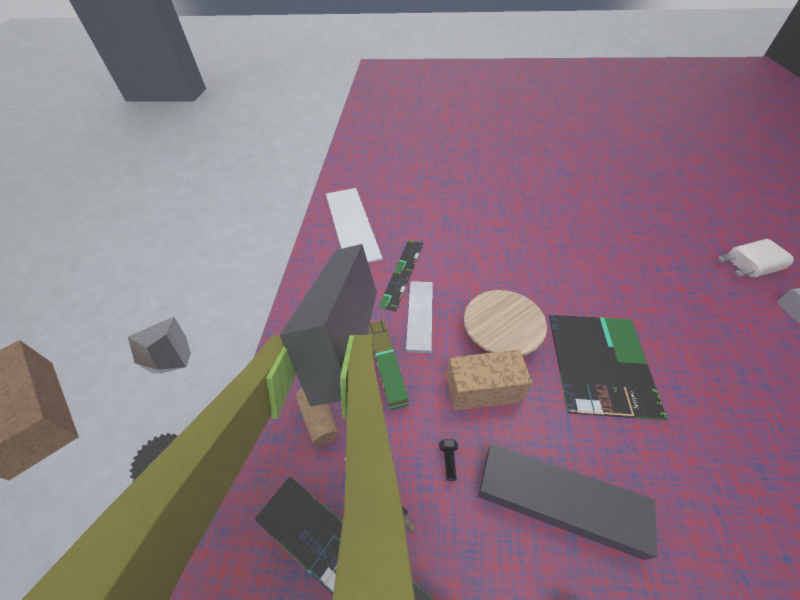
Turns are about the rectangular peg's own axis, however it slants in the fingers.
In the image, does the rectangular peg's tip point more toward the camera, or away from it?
away

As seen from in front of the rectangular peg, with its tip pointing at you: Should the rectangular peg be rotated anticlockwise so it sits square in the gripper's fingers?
yes

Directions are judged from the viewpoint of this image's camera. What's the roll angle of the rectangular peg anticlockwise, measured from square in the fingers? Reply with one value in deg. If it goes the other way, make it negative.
+15

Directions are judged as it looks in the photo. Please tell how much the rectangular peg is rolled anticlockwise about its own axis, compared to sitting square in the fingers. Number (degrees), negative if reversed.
+15

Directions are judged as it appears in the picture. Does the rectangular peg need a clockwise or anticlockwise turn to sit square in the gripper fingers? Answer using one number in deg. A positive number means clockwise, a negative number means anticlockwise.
+15
